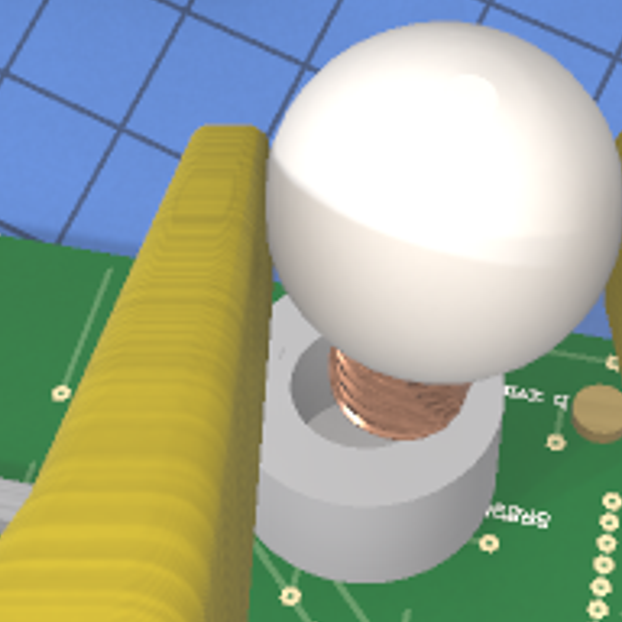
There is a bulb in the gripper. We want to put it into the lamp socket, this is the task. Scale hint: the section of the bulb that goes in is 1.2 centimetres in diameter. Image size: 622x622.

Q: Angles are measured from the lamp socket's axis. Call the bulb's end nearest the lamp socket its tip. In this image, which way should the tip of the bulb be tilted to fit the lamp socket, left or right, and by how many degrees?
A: Right, 6 degrees
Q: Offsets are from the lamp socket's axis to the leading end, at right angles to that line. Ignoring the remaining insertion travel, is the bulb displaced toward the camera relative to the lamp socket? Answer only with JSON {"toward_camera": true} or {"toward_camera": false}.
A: {"toward_camera": true}
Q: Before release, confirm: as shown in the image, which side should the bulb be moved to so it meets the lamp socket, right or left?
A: Left
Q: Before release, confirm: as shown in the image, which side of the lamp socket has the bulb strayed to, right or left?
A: Right
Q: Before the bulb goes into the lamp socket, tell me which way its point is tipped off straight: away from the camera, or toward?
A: Away
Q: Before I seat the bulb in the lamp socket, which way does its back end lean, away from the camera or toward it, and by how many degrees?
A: Toward the camera, by 8 degrees.
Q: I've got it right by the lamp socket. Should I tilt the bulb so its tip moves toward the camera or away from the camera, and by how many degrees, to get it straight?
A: Tip toward the camera, 8°
